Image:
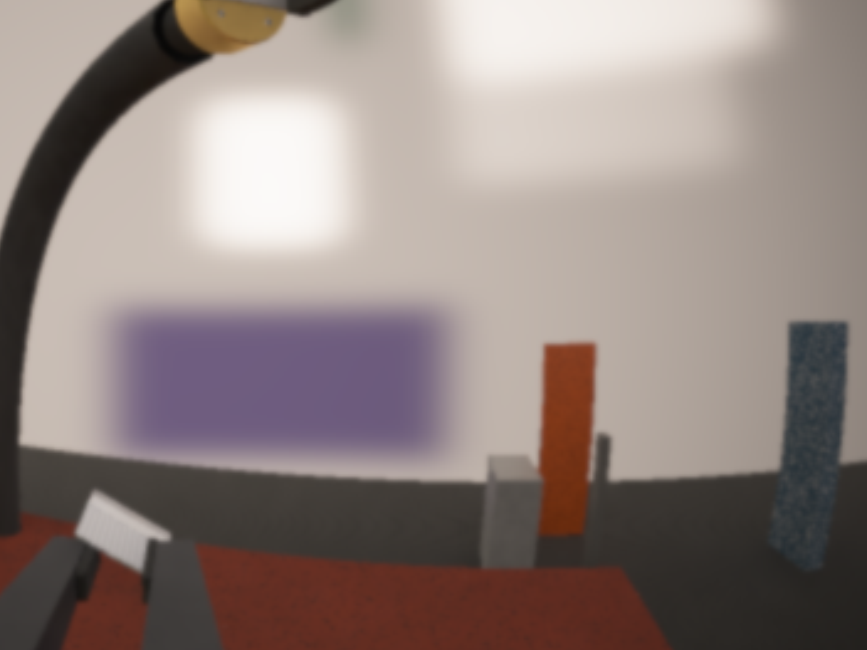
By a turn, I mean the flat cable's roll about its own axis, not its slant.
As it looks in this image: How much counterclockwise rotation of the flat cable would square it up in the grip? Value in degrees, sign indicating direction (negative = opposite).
31.9
